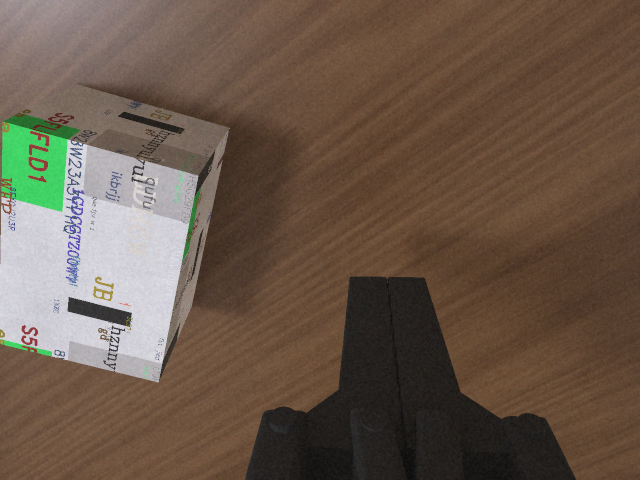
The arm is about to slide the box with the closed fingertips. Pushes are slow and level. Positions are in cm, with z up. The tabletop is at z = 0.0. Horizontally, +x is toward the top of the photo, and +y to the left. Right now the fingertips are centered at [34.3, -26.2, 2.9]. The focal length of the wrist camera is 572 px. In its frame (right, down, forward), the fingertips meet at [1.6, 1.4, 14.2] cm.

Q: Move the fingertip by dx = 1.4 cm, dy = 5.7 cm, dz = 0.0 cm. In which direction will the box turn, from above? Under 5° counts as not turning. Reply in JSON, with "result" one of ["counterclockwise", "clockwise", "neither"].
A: {"result": "counterclockwise"}

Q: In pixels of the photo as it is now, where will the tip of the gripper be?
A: [153, 243]

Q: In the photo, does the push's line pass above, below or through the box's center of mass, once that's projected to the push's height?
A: Above it

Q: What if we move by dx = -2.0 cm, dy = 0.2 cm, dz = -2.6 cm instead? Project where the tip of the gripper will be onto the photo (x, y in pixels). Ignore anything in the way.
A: [370, 306]

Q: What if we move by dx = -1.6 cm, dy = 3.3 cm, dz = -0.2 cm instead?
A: [260, 340]

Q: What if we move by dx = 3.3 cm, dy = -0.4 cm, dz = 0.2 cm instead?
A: [414, 175]
